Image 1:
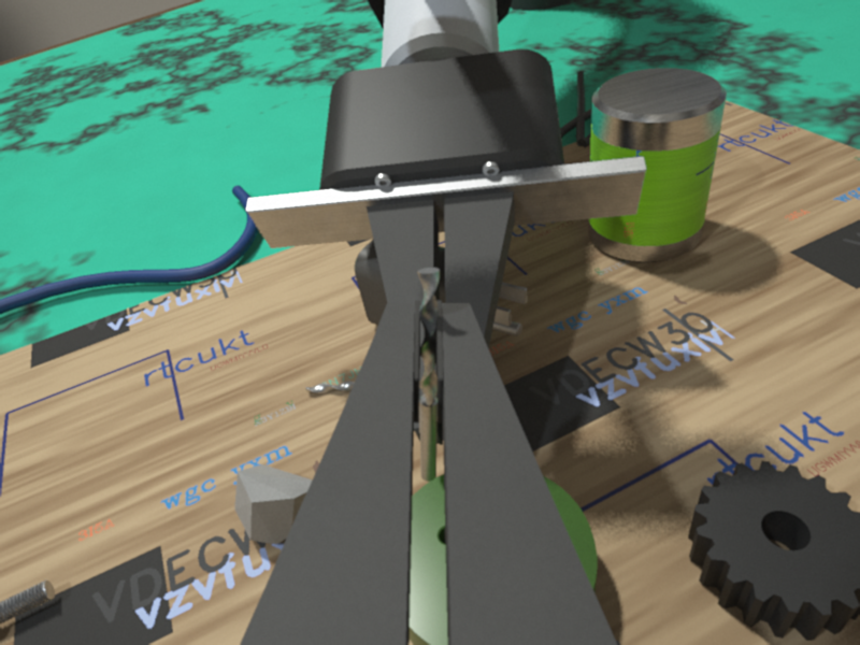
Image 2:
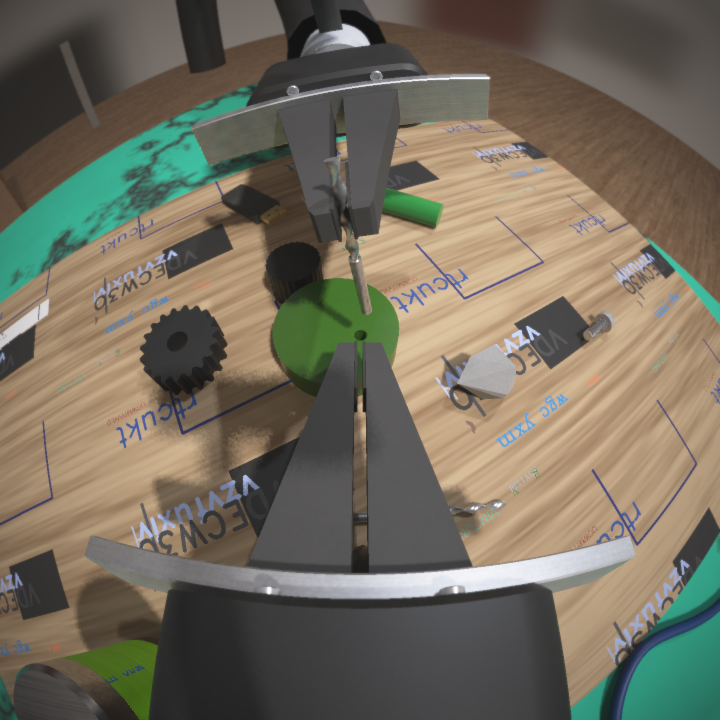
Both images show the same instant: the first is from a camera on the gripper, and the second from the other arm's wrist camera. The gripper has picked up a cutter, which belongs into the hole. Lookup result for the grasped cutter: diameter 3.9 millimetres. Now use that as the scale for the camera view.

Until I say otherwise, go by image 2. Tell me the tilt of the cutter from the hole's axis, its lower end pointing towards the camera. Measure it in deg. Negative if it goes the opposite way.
-1

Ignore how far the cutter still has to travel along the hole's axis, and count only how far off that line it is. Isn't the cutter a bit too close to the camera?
Yes

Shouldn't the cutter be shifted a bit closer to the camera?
No
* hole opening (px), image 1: [448, 534]
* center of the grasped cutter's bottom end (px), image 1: [428, 475]
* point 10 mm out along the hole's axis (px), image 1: [443, 514]
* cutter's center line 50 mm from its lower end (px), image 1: [428, 319]
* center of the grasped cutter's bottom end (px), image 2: [366, 311]
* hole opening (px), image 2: [360, 334]
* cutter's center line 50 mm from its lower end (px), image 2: [340, 197]
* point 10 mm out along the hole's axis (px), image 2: [360, 320]
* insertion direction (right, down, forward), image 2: [0.00, 0.48, 0.88]
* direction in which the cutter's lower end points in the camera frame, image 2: [0.15, 0.47, 0.87]
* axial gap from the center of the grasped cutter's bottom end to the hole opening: 21 mm
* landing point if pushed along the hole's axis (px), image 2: [366, 342]
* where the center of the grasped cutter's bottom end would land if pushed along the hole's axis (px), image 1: [440, 522]

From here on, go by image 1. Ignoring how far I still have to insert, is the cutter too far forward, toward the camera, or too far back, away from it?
It's too far back.

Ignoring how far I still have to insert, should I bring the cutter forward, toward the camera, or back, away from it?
I should bring it forward.
